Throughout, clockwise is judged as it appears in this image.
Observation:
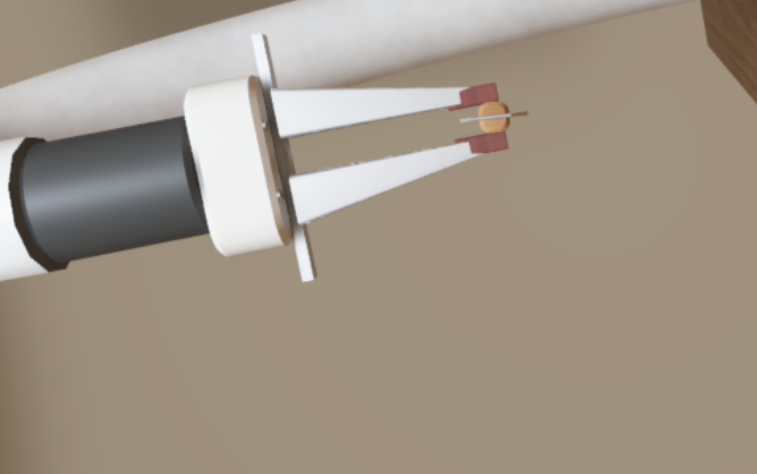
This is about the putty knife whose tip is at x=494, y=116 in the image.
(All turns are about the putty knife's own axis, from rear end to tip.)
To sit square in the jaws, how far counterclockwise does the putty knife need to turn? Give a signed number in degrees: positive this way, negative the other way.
5
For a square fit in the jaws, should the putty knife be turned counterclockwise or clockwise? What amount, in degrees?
counterclockwise, 5°
